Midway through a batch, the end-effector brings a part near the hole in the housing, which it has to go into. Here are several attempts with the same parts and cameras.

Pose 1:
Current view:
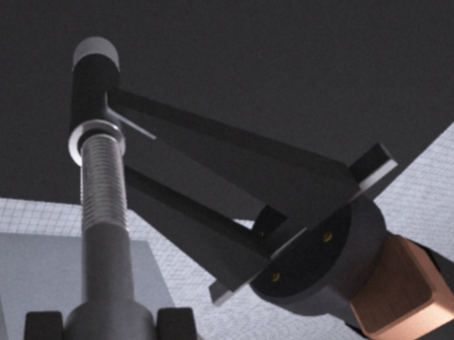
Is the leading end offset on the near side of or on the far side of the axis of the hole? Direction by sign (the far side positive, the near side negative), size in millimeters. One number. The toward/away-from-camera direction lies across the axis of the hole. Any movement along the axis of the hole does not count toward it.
-1
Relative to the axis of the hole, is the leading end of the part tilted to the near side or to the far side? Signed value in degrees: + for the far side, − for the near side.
0
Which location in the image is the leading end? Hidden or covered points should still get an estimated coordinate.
(101,151)
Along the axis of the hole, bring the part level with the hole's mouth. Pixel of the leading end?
(101,145)

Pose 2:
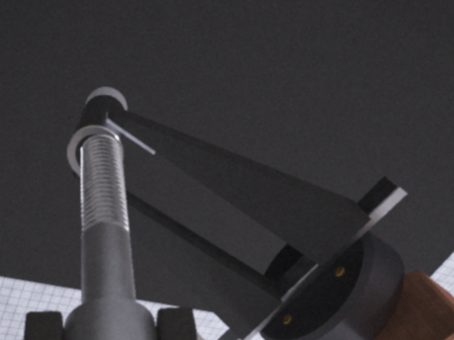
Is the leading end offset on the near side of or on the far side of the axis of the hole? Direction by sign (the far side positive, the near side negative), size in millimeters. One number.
-3
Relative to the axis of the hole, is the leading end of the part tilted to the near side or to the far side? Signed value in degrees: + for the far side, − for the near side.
-14
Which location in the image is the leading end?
(101,151)
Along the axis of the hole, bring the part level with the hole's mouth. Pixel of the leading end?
(102,148)

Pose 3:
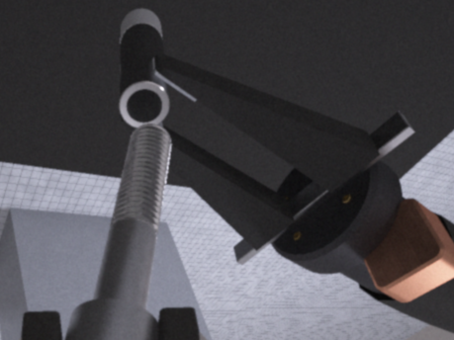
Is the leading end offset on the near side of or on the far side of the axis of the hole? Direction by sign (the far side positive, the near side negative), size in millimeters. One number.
-9
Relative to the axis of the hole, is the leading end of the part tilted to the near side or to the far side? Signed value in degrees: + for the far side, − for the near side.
-1
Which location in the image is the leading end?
(151,141)
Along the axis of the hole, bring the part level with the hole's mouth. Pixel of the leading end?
(148,87)

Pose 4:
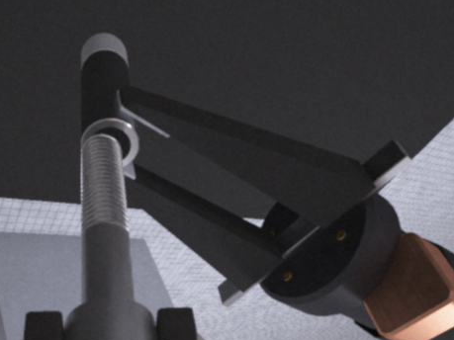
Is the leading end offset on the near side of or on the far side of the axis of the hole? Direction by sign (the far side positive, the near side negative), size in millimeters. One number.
2
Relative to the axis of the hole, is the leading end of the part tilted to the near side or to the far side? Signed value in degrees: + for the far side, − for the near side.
0
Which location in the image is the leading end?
(101,151)
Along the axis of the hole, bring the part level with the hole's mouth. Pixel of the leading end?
(101,151)

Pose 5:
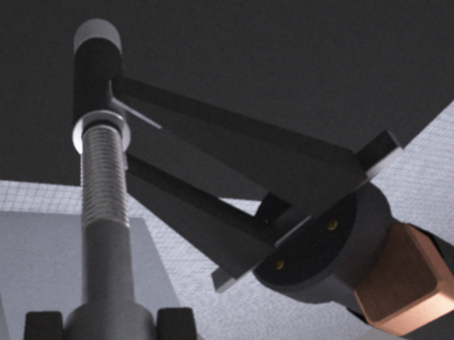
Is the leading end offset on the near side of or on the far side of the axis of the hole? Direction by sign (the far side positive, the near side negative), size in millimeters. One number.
0
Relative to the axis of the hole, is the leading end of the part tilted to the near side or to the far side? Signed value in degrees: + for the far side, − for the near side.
0
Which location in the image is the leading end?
(101,142)
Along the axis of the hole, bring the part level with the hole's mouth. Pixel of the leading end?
(101,137)

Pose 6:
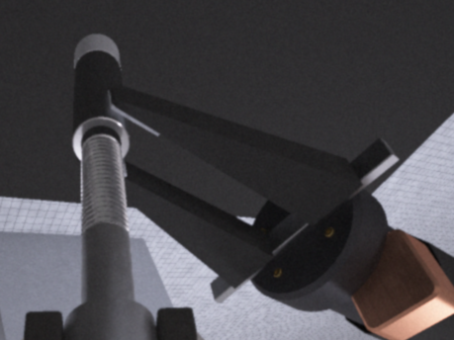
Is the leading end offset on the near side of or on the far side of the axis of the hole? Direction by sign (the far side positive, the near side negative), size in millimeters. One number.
0
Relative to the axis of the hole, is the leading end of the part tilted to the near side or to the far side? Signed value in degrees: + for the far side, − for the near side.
0
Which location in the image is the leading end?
(101,151)
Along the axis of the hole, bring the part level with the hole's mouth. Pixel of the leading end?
(101,144)
